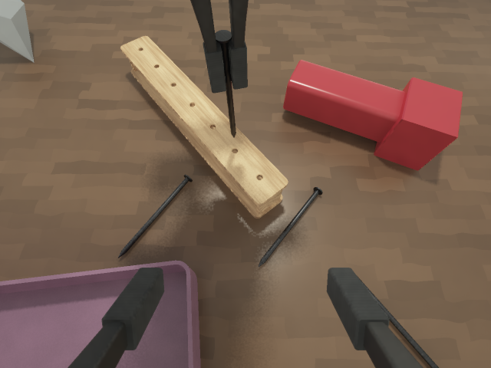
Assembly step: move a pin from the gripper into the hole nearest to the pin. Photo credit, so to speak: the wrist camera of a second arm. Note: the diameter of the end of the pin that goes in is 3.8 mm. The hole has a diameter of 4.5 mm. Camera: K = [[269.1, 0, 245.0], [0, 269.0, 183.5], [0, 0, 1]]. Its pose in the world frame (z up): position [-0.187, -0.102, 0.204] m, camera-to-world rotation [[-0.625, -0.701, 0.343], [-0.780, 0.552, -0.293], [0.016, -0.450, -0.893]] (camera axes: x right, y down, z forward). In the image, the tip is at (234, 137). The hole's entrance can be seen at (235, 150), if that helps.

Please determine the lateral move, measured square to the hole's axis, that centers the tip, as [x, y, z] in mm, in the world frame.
[-2.8, 1.6, 0.0]
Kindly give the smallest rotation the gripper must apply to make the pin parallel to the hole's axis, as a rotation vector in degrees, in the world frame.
[2, -1, 0]
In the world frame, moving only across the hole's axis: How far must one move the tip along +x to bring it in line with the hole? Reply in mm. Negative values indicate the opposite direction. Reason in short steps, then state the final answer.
Move right ≈ 0.4 mm, along [-0.59, -0.81, 0.00]
Move to the far side ≈ -3.2 mm, along [0.81, -0.59, 0.00]
x: 0.4 × -0.59 + -3.2 × 0.81 = -2.8 mm
Answer: -2.8
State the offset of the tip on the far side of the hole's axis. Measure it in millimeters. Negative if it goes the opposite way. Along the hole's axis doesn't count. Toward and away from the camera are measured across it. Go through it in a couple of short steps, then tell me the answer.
Tip at (234, 137), hole at (235, 150)
Gap along the axis ≈ 12.1 mm
Pushed straight in, it lands at (234, 147)
Its miss has a component of 3.4 px to the far side
Scale that way ≈ 1.08 px/mm
Offset = 3.4 / 1.08 = 3.1 mm
Answer: 3.1
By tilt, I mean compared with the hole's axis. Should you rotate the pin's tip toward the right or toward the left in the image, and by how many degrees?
Toward the left, 2°
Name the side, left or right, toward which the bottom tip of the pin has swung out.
right
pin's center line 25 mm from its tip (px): (231, 114)
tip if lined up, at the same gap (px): (234, 141)
